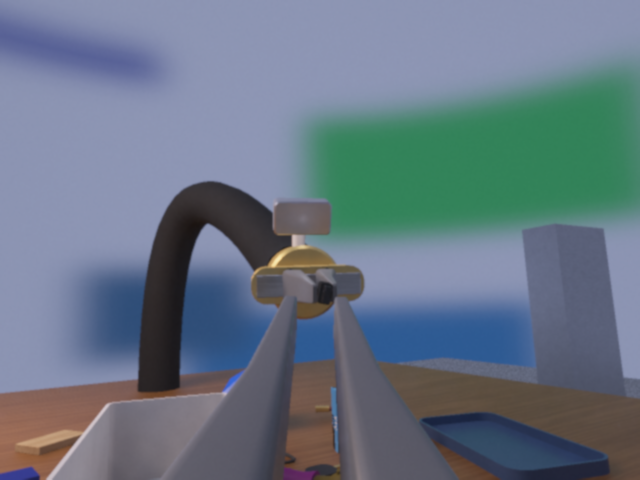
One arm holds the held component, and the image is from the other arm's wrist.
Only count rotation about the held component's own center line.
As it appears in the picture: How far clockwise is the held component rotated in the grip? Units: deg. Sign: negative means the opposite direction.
12

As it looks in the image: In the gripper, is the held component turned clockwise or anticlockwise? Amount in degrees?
clockwise, 12°
